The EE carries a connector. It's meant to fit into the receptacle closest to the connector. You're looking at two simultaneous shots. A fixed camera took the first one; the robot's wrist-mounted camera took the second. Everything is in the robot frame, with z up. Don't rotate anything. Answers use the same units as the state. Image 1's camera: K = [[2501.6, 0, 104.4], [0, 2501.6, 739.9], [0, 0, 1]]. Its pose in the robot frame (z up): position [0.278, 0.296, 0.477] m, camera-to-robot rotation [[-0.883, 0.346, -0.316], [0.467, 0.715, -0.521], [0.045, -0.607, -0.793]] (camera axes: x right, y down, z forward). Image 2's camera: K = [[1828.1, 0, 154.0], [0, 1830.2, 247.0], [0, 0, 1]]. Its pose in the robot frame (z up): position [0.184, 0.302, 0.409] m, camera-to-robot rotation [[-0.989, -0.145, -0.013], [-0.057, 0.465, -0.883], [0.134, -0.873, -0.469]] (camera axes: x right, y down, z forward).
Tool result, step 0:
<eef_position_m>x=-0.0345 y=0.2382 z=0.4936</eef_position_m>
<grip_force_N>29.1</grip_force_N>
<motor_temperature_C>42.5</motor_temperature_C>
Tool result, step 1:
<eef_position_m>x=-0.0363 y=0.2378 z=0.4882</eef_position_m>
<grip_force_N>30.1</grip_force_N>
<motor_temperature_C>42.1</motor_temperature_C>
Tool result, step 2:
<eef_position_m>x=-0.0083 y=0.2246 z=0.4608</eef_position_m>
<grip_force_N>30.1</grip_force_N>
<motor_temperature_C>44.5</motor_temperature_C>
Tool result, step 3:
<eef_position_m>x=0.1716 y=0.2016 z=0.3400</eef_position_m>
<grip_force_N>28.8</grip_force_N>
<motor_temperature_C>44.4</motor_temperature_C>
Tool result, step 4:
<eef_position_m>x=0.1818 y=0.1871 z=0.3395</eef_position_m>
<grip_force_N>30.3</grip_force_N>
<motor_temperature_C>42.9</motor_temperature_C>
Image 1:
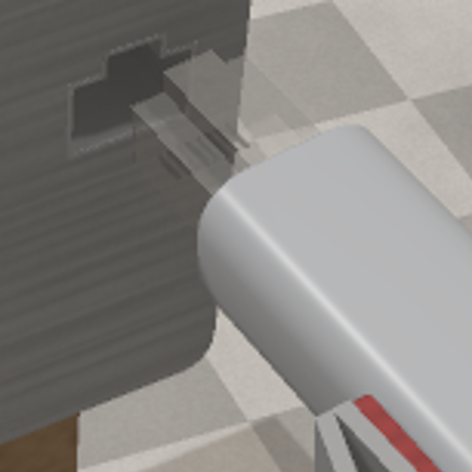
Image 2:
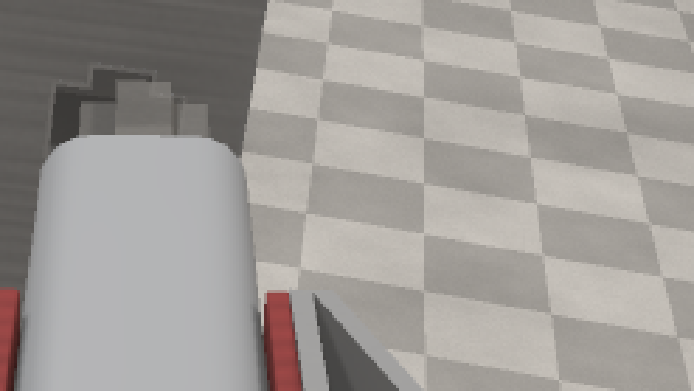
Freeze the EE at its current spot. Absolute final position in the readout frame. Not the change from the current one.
x=0.1818 y=0.1871 z=0.3395
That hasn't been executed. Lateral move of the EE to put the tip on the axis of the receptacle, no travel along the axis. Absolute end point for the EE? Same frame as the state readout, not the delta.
x=0.1843 y=0.1872 z=0.3375
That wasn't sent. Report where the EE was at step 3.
x=0.1716 y=0.2016 z=0.3400
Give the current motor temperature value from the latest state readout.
42.9 C
